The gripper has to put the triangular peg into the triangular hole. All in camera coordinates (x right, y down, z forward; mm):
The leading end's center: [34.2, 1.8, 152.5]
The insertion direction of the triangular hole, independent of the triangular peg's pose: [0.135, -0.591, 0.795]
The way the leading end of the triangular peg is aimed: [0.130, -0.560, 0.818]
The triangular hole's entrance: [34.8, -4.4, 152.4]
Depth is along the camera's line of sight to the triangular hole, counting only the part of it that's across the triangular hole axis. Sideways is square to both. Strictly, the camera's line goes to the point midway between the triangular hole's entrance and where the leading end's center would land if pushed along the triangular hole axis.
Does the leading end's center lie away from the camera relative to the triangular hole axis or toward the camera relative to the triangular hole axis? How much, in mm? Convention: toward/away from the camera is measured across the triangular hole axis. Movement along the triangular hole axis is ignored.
away, 5.0 mm

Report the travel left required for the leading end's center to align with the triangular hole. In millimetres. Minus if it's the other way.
-1.1

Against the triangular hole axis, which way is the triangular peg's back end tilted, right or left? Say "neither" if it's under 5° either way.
neither

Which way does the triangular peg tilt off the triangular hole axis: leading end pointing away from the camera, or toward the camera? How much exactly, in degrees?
away, 2°
